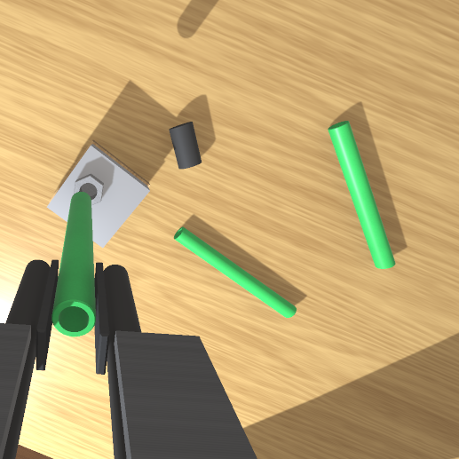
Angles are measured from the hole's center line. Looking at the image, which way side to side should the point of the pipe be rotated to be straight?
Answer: Right
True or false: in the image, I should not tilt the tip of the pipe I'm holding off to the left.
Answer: True
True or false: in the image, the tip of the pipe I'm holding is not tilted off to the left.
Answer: False
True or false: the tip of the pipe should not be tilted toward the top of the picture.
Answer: True
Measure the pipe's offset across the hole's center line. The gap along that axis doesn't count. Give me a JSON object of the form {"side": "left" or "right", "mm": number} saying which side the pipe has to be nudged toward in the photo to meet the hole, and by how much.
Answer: {"side": "right", "mm": 2}
